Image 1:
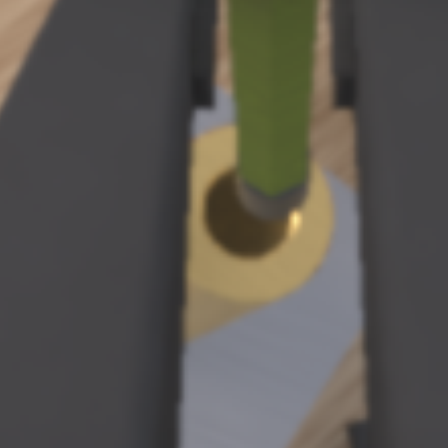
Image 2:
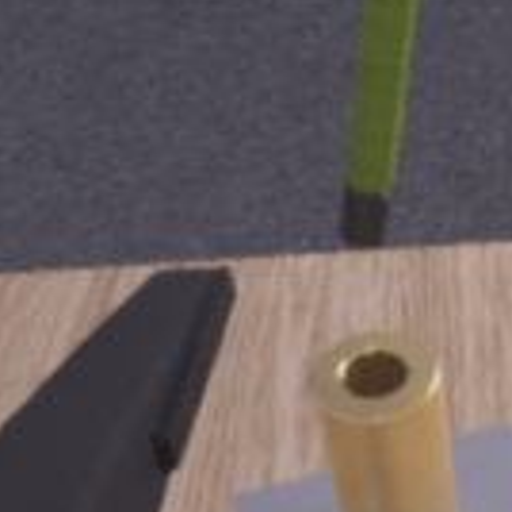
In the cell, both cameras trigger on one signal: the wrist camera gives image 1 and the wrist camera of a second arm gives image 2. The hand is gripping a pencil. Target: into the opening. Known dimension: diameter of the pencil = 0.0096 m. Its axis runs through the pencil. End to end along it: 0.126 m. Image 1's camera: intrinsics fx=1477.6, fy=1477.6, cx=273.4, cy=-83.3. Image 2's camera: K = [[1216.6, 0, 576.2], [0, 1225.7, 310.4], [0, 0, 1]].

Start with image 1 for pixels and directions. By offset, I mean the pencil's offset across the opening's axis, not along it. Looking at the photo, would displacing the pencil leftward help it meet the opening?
No

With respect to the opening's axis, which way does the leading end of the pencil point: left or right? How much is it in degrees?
right, 16°

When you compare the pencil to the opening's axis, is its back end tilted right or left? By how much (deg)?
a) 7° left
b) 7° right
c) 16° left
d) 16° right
c

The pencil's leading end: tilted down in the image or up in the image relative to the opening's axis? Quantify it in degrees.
down, 3°

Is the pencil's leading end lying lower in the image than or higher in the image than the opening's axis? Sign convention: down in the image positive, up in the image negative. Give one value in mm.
3
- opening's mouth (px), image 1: (249, 210)
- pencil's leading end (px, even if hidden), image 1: (273, 186)
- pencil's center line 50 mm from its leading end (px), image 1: (273, 56)
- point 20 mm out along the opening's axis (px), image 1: (286, 183)
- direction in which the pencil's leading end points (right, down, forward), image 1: [0.00, 0.43, 0.90]
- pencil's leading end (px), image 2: (362, 241)
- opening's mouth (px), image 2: (374, 372)
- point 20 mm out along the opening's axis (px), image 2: (362, 301)
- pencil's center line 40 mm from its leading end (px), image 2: (385, 47)
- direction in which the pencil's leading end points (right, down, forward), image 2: [-0.19, 0.85, 0.50]
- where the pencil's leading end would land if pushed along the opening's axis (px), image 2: (380, 354)
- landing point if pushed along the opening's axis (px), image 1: (216, 227)

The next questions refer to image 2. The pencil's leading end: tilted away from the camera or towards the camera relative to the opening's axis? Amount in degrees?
towards, 8°

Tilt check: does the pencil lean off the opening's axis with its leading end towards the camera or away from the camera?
towards
